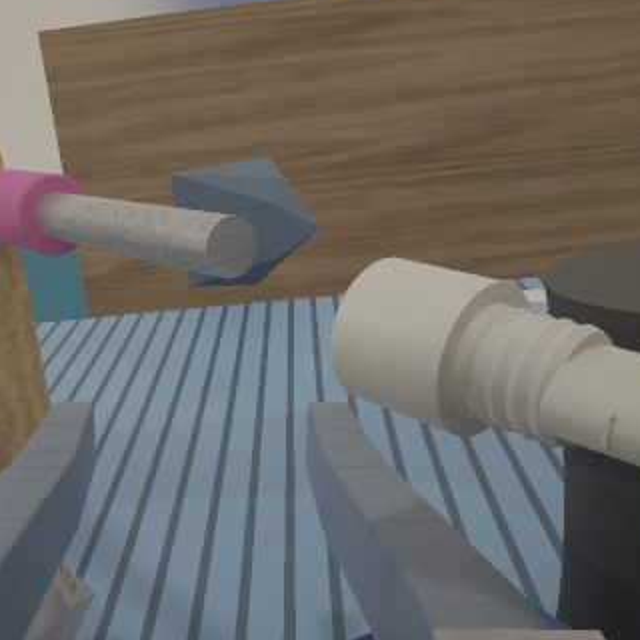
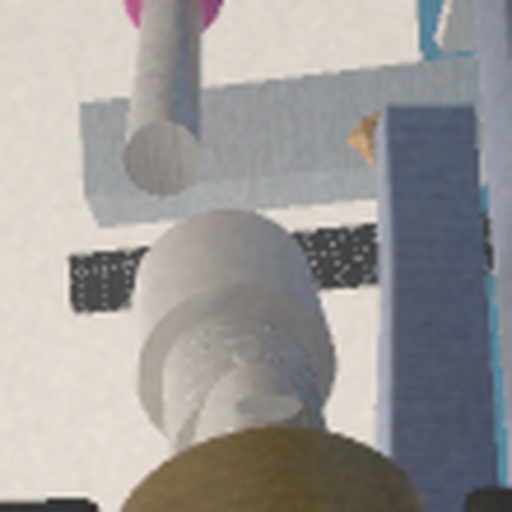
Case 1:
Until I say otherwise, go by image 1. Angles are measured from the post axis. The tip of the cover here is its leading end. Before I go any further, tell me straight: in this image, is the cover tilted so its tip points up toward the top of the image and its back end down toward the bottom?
Yes

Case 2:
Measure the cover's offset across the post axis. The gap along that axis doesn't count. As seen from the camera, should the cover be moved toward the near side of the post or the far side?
near

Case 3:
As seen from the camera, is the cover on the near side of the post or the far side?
far

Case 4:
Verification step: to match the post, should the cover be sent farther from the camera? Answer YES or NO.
NO

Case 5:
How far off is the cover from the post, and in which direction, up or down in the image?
6.4 mm down

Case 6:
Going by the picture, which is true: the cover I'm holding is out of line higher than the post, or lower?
lower

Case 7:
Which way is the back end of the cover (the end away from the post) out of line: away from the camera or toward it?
Away from the camera

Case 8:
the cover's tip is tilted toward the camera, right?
yes

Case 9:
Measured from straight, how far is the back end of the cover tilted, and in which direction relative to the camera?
5°, away from the camera
